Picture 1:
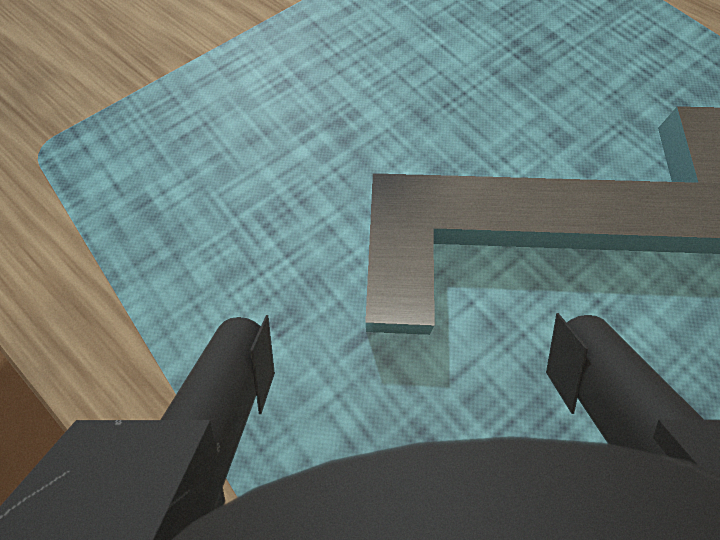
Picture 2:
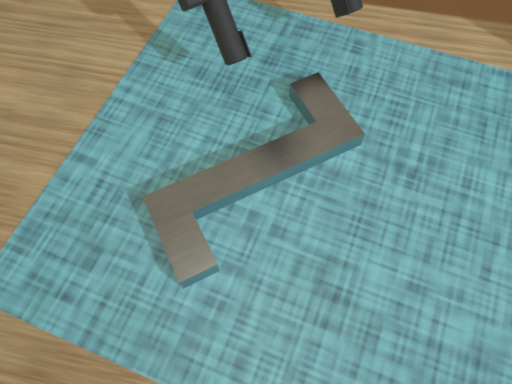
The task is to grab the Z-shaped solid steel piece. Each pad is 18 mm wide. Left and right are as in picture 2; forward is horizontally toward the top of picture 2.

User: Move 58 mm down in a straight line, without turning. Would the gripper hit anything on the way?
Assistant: Yes
